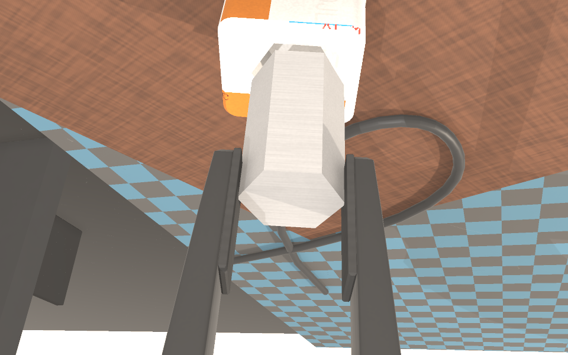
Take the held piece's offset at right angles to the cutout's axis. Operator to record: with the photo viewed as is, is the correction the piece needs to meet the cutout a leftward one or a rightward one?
Leftward

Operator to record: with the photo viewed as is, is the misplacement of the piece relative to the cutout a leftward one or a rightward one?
Rightward

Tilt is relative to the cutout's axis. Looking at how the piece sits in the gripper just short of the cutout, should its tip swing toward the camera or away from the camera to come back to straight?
Its tip should swing 1.7° away from the camera.

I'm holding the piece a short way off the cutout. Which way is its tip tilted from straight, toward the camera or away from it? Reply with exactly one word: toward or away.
toward

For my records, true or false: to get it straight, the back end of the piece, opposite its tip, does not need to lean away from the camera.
True

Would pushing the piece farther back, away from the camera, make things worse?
No

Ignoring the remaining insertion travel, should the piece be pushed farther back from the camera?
Yes.

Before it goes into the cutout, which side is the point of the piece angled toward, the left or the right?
It's angled toward the left.

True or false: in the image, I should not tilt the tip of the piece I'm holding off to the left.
True
